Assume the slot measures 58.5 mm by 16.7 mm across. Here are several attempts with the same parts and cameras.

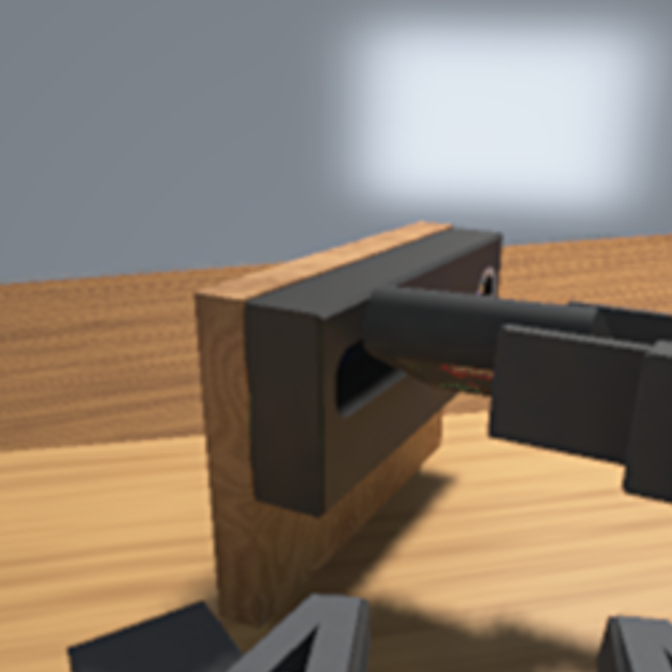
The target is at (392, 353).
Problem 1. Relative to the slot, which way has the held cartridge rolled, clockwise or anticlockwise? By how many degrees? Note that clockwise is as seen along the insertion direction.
clockwise, 29°
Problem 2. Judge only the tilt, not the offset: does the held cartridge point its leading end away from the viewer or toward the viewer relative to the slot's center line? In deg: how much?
0°
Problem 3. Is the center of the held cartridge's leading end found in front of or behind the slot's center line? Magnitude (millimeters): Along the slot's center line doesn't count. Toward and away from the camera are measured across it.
behind, 1.5 mm
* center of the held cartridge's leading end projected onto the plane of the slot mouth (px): (397, 341)

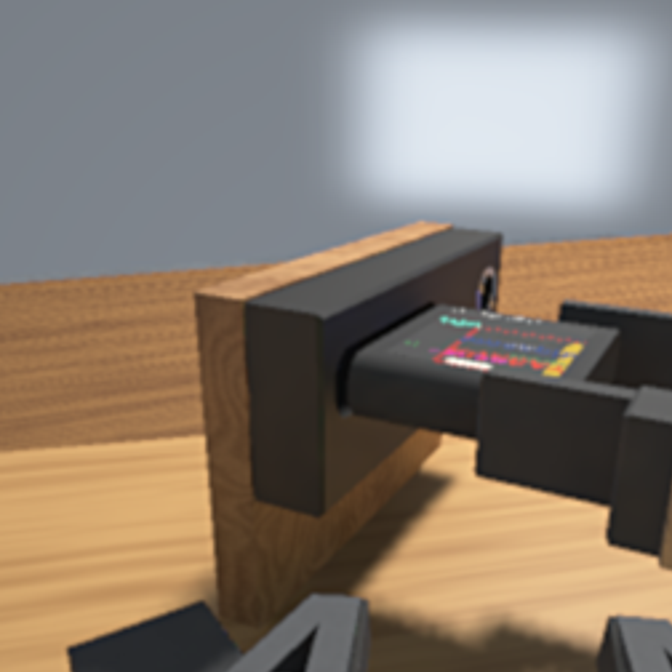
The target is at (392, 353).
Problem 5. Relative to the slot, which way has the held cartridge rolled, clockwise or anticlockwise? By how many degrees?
0°
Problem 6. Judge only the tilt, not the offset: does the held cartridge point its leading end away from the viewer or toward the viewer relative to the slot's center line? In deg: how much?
0°
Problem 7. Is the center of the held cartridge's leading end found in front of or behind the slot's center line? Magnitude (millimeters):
0.0 mm
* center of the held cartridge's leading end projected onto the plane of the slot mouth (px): (392, 353)

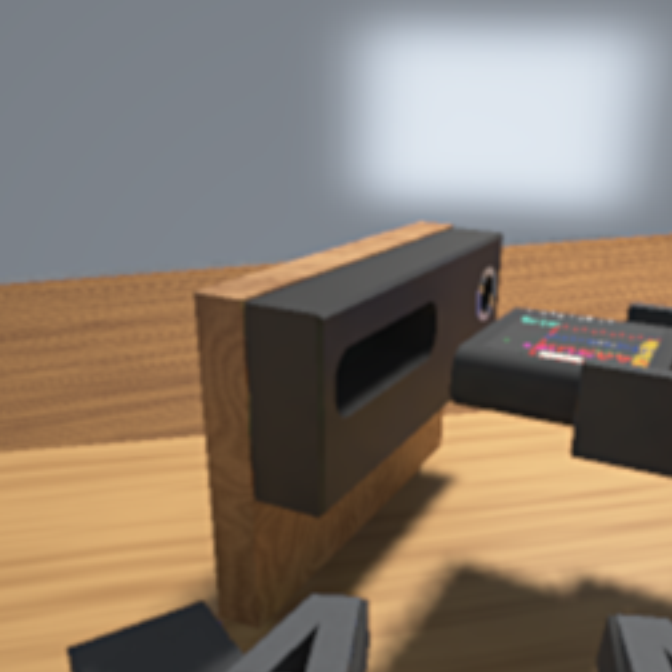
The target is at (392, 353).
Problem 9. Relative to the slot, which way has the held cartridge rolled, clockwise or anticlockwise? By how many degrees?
clockwise, 1°
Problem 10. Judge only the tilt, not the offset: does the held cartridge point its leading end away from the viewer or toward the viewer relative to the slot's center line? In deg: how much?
0°
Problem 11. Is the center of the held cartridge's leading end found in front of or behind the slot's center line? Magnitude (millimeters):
behind, 25.1 mm
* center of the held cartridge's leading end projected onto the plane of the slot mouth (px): (431, 342)

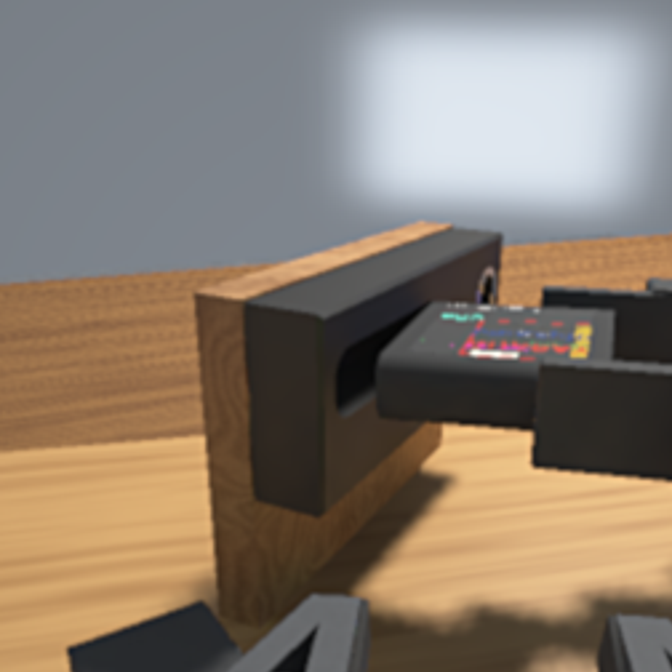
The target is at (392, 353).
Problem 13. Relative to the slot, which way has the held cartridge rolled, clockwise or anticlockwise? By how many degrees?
0°
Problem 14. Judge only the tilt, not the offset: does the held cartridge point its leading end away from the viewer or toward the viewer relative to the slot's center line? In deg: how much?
toward, 8°
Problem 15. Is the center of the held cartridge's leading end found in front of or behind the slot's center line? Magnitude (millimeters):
in front, 0.4 mm
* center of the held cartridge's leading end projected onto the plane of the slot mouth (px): (392, 351)

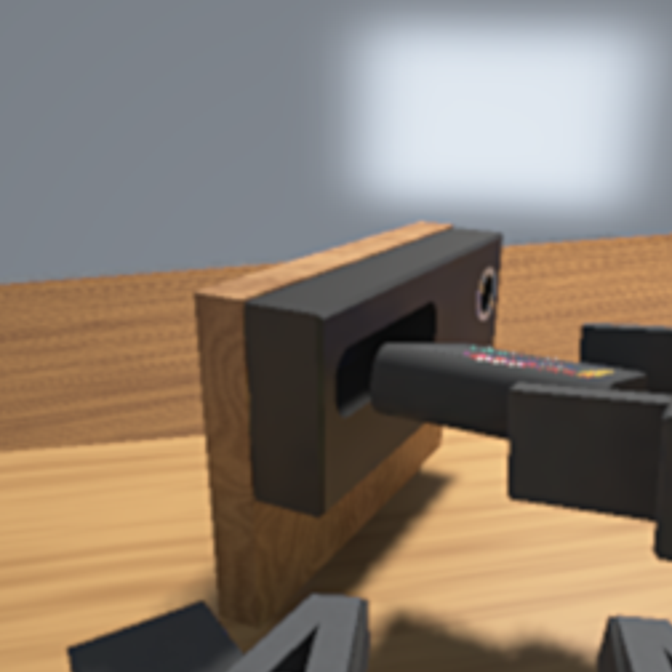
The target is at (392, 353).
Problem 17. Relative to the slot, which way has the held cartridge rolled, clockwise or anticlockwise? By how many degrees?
clockwise, 15°
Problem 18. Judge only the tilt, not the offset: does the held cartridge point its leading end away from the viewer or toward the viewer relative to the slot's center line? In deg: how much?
away, 2°
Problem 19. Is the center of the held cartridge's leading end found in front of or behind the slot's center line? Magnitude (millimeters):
in front, 1.6 mm
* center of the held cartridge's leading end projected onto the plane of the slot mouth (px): (387, 368)

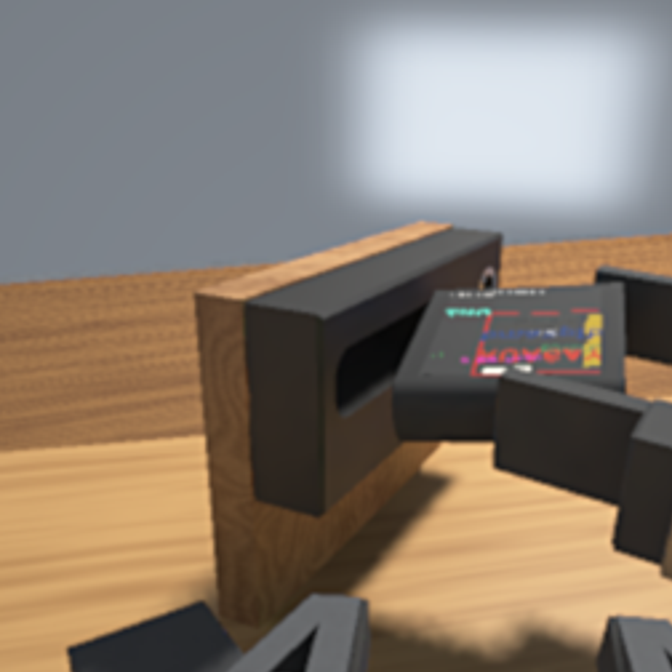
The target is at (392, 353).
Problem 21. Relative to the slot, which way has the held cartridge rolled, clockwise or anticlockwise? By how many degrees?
anticlockwise, 12°
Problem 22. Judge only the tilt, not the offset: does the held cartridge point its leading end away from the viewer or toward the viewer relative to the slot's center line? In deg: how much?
toward, 7°
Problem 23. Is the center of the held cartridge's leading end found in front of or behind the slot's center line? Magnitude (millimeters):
in front, 0.6 mm
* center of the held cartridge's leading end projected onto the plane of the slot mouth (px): (391, 354)

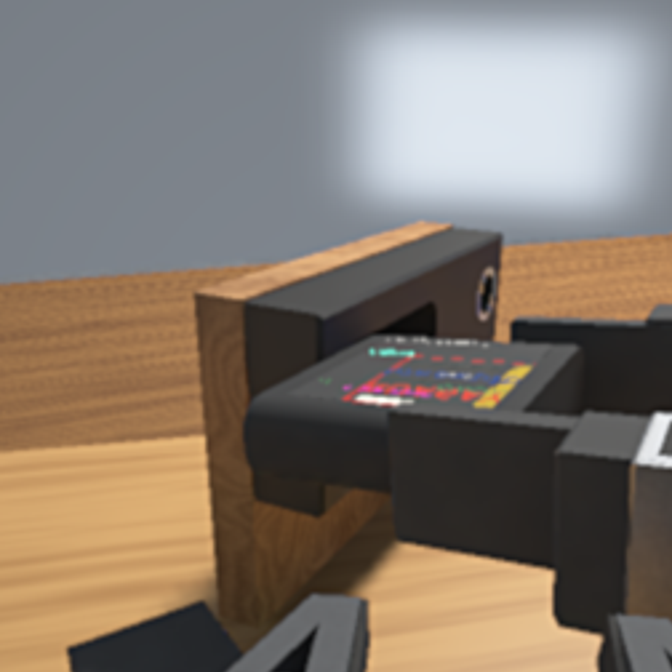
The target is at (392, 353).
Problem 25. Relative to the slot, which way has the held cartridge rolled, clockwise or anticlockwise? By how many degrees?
clockwise, 1°
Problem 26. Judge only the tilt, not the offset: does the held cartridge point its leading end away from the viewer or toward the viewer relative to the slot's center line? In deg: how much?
away, 2°
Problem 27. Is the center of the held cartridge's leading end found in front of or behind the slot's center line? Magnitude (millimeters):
in front, 32.5 mm
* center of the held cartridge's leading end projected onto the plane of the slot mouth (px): (321, 396)

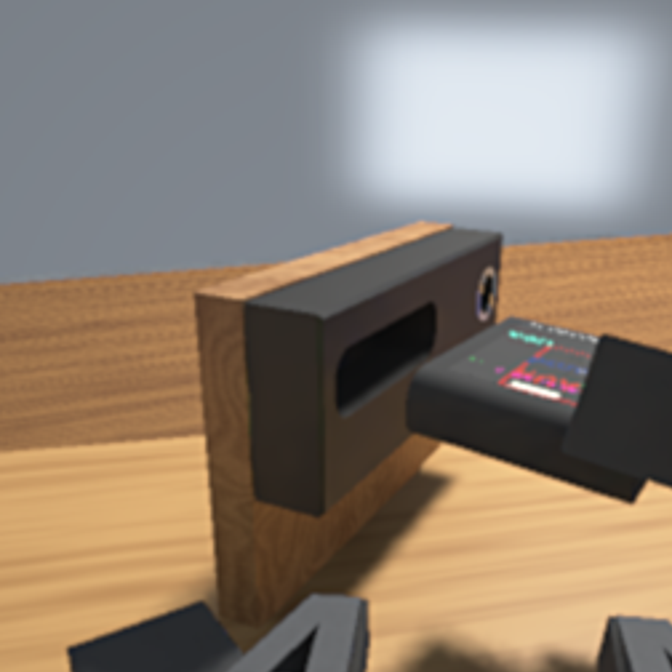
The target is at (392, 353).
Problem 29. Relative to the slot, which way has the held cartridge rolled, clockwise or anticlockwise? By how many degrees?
anticlockwise, 1°
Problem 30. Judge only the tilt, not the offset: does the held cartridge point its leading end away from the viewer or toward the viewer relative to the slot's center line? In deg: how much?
away, 5°
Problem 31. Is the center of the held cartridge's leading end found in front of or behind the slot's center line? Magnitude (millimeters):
in front, 2.5 mm
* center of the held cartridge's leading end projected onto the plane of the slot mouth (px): (388, 355)
